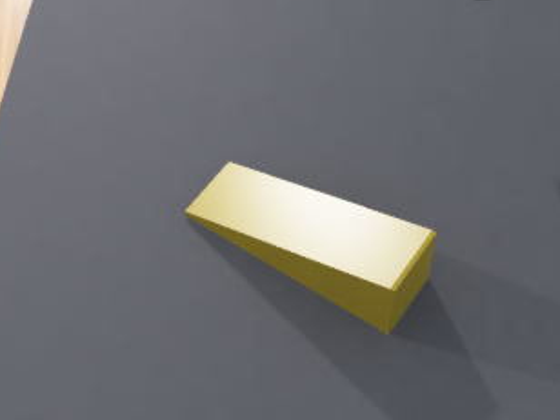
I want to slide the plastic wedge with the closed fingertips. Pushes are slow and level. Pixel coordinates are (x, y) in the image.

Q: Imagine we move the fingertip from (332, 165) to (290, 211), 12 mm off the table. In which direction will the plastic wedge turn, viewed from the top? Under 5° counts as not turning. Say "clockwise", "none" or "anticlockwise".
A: anticlockwise
